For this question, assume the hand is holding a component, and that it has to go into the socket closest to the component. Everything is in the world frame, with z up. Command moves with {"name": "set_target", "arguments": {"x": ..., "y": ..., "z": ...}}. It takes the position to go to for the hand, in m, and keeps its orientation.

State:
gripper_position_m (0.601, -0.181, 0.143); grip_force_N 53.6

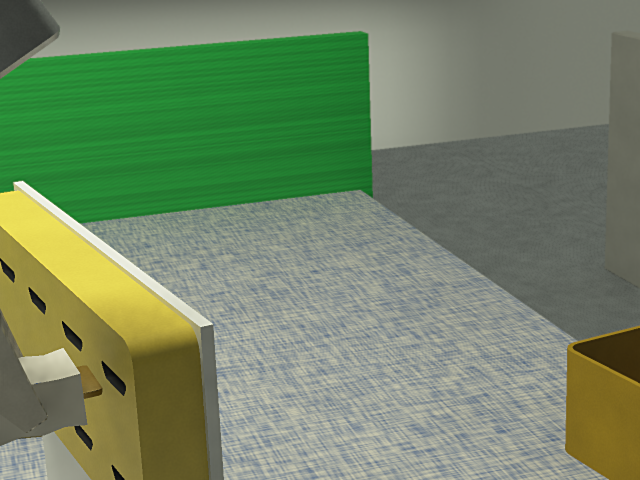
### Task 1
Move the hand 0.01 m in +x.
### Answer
{"name": "set_target", "arguments": {"x": 0.611, "y": -0.181, "z": 0.143}}
